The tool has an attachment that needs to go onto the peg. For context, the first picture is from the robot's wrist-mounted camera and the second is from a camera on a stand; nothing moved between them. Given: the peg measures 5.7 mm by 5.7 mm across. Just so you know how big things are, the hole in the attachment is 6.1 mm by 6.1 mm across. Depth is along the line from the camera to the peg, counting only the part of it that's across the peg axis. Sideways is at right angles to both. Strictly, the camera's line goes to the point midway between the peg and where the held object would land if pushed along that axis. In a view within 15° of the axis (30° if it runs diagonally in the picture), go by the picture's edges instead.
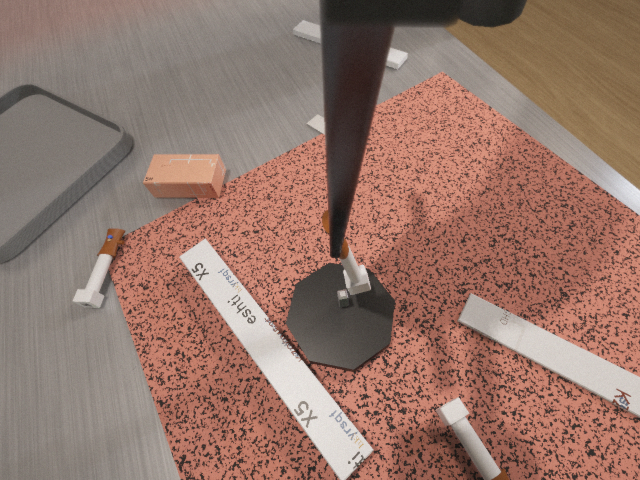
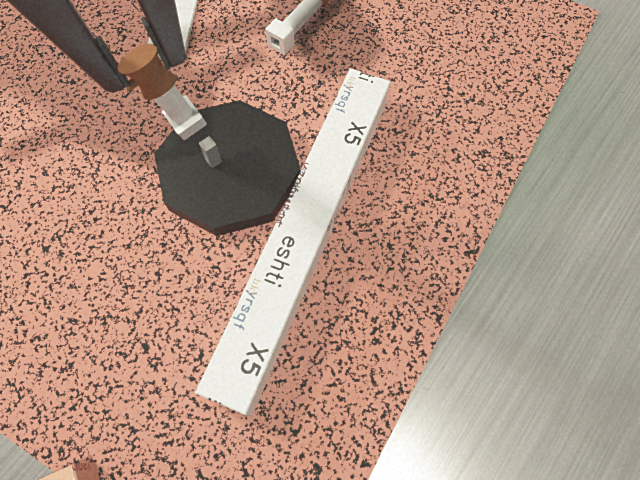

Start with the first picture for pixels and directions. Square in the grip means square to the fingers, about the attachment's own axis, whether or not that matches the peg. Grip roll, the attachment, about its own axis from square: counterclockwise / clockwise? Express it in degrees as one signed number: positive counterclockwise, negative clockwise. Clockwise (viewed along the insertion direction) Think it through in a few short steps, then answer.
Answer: Across its bottom, its midline runs from (348, 286) to (369, 280)
Square in the fingers, that would run from (348, 284) to (369, 282)
So it's rolled about 10° counterclockwise
Answer: +10
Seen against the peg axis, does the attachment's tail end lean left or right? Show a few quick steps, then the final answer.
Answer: Bottom at (358, 283)
30 mm back along its center line: (345, 255)
If it were straight, that would be at (360, 261)
The difference has a component of 14.4 px left
At about 1.95 px/mm, that's 14.4 / 1.95 = 7.4 mm
Its tail end leans asin(7.4 / 30) = 14° that way, so its bottom points right
Answer: Left
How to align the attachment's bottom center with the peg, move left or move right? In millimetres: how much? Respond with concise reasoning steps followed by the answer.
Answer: Bottom at (358, 283), peg at (342, 293)
Gap along the axis ≈ 5.7 mm
Pushed straight on, it lands at (358, 287)
Its miss has a component of 16.0 px right
Scale that way ≈ 1.68 px/mm
Offset = 16.0 / 1.68 = 9.5 mm
Answer: 9.5 mm left
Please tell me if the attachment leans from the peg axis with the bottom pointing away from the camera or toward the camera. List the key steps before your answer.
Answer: Bottom at (358, 283)
30 mm back along its center line: (345, 255)
If it were straight, that would be at (360, 261)
The difference has a component of 6.5 px away from the camera
At about 1.75 px/mm, that's 6.5 / 1.75 = 3.7 mm
Its tail end leans asin(3.7 / 30) = 7° that way, so its bottom points toward the camera
Answer: Toward
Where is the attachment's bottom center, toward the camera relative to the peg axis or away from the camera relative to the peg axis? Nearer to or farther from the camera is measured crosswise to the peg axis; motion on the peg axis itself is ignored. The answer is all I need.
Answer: Away
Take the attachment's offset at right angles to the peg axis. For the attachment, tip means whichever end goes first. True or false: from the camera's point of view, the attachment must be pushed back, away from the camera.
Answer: False
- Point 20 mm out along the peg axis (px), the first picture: (341, 280)
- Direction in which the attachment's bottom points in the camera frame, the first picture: [0.31, 0.58, 0.76]
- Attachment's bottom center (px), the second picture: (187, 121)
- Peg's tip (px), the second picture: (206, 142)
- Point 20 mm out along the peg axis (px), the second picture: (196, 114)
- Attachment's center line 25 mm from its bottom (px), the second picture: (170, 99)
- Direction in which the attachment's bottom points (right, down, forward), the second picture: [0.01, 0.11, 0.99]
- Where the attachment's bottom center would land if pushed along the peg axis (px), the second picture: (190, 129)
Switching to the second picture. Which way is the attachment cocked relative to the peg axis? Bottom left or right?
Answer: Right
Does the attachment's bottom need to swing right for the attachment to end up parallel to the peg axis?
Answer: No
